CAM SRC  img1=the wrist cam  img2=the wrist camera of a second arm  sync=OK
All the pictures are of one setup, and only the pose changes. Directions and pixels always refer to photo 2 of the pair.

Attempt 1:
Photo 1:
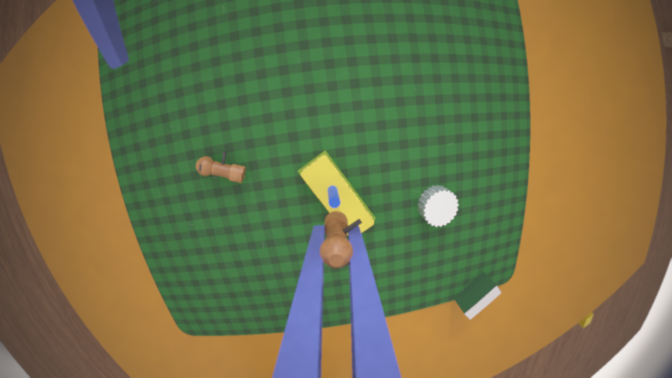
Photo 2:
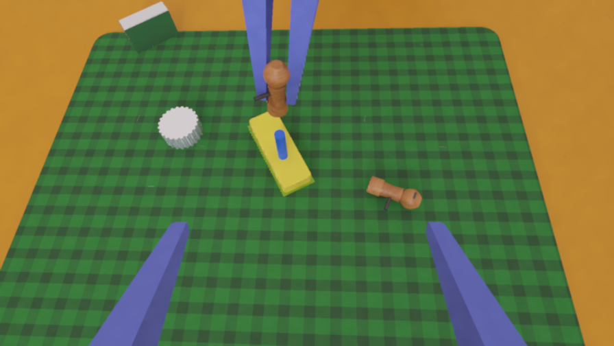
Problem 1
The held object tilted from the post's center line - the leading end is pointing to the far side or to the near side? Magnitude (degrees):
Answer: near side, 5 degrees
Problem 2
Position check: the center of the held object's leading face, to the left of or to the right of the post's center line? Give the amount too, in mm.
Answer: right, 1 mm
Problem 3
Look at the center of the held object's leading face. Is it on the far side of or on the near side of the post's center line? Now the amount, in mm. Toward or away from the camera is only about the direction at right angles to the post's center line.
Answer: far side, 3 mm
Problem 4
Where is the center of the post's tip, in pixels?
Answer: (279, 134)

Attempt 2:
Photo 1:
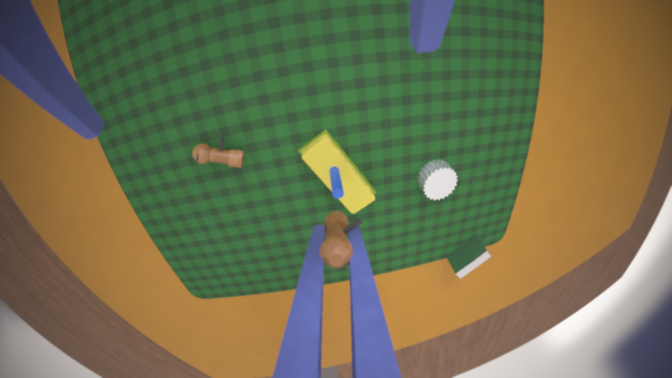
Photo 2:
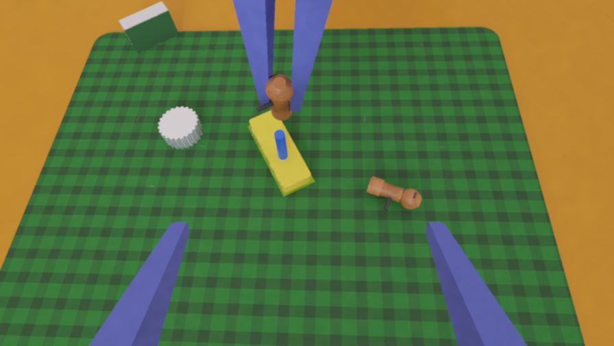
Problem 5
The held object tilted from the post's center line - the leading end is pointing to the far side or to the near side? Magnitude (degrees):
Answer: far side, 12 degrees
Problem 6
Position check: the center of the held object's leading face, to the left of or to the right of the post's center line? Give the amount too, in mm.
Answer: right, 4 mm
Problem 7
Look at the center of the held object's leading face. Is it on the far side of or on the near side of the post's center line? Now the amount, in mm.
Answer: near side, 1 mm
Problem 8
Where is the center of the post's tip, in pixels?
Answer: (279, 134)

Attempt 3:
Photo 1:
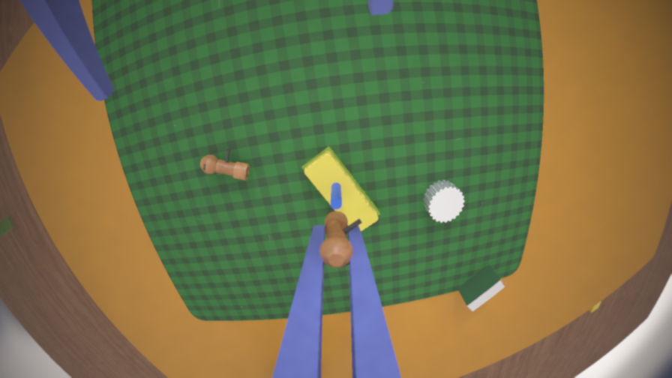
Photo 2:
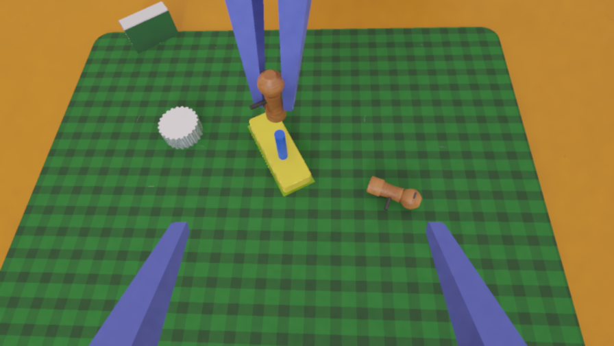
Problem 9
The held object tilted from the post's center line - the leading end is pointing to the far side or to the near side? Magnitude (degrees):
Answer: 0 degrees
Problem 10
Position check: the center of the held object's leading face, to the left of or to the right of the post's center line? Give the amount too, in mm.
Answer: 0 mm
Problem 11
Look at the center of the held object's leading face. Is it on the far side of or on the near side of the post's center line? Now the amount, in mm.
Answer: 0 mm
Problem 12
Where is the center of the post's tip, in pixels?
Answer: (279, 134)
